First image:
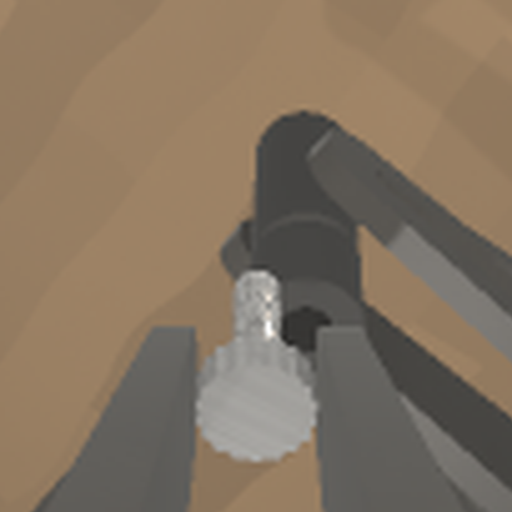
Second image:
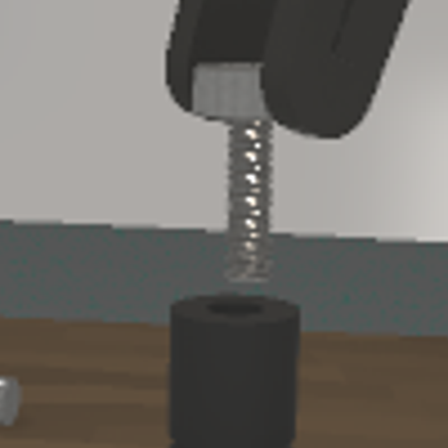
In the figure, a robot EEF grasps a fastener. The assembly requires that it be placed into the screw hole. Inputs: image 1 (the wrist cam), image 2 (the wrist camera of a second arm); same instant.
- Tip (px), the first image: [257, 288]
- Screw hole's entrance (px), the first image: [305, 329]
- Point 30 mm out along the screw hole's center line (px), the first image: [306, 498]
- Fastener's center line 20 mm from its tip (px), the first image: [256, 398]
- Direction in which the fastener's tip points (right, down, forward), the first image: [0.01, -0.45, 0.89]
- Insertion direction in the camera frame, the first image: [0.03, -0.43, 0.90]
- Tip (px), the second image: [248, 277]
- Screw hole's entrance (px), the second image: [235, 308]
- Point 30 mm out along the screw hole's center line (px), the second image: [241, 11]
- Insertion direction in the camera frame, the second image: [-0.01, 0.97, 0.23]
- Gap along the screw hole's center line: 1.6 mm
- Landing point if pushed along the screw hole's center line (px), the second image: [247, 291]
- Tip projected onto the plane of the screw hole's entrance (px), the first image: [257, 281]
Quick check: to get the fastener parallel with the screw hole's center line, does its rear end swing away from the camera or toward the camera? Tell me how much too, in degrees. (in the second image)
Away, 2°
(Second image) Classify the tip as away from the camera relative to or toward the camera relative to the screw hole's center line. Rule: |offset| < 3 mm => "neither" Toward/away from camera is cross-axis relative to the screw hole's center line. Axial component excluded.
Away
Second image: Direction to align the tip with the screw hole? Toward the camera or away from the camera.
Toward
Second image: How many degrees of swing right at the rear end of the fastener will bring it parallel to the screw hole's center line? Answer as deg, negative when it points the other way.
0
